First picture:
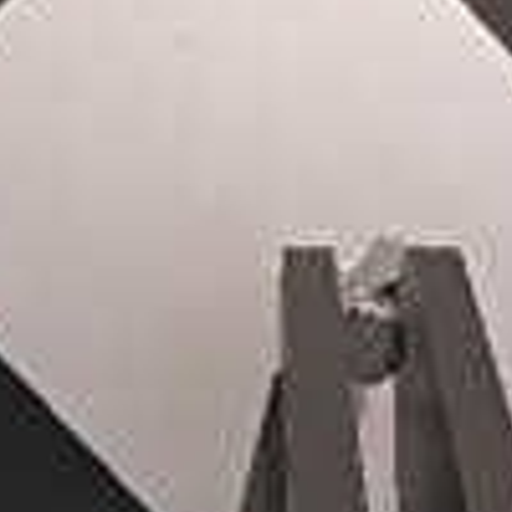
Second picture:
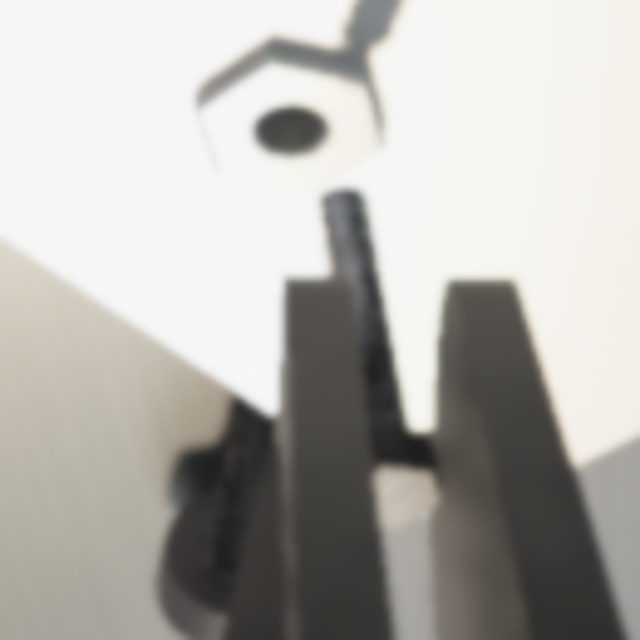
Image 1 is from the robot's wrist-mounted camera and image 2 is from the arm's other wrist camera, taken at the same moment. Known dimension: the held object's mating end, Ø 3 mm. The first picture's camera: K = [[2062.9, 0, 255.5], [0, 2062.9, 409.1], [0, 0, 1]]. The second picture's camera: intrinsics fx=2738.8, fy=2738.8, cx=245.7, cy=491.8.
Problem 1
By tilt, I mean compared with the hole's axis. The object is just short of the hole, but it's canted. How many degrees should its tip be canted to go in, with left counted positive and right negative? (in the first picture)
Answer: +5.2°

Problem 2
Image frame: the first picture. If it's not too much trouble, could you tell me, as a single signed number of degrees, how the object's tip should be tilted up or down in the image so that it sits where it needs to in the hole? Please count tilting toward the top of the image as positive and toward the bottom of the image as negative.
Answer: -3.4°

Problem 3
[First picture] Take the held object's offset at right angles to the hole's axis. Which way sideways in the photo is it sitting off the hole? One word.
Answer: left

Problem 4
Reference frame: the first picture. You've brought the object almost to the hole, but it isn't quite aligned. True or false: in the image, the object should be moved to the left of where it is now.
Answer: False

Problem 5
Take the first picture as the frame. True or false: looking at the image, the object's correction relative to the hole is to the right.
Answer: True
